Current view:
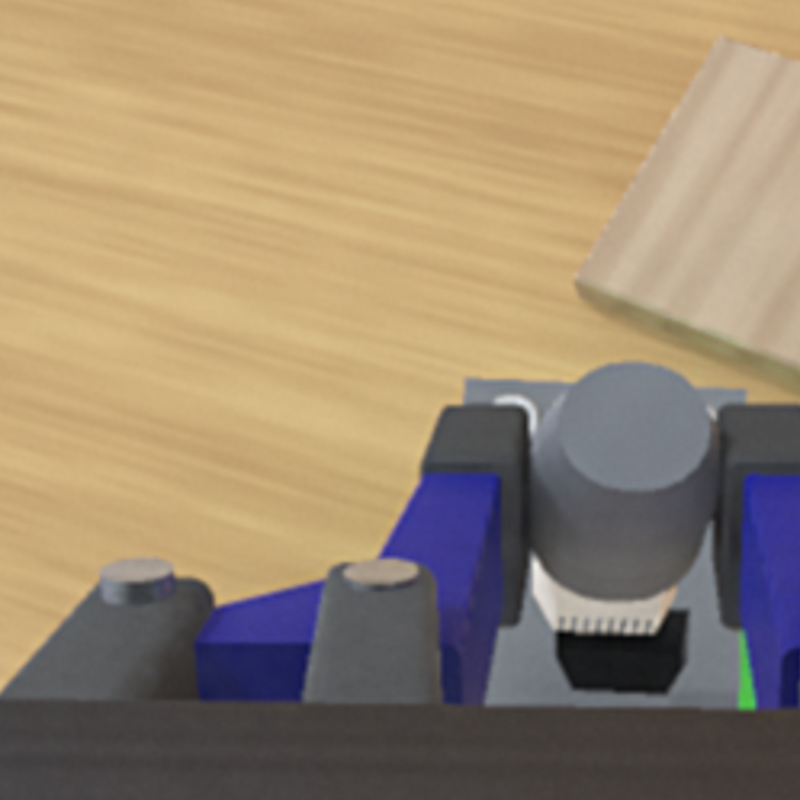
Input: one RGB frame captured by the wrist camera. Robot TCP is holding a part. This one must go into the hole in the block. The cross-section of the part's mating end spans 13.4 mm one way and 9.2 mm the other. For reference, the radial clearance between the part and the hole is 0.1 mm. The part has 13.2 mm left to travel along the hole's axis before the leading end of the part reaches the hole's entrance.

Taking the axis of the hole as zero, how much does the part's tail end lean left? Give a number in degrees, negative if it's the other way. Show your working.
Leading end at [603, 586]
30 mm back along its center line: [629, 451]
If it were straight, that would be at [613, 451]
The difference has a component of 15.7 px right
At about 12.65 px/mm, that's 15.7 / 12.65 = 1.2 mm
Its tail end leans asin(1.2 / 30) = 2° that way, so its leading end points left
Answer: -2
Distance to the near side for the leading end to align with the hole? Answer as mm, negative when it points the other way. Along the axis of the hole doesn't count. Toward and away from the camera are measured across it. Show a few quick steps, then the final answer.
Leading end at [603, 586], hole at [621, 649]
Gap along the axis ≈ 13.2 mm
Pushed straight in, it lands at [600, 633]
Its miss has a component of 14.2 px to the far side
Scale that way ≈ 9.24 px/mm
Offset = 14.2 / 9.24 = 1.5 mm
Answer: 1.5
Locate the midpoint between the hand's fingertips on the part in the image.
[621, 484]
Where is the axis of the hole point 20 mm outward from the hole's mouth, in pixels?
[629, 578]
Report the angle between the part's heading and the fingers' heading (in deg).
41 deg
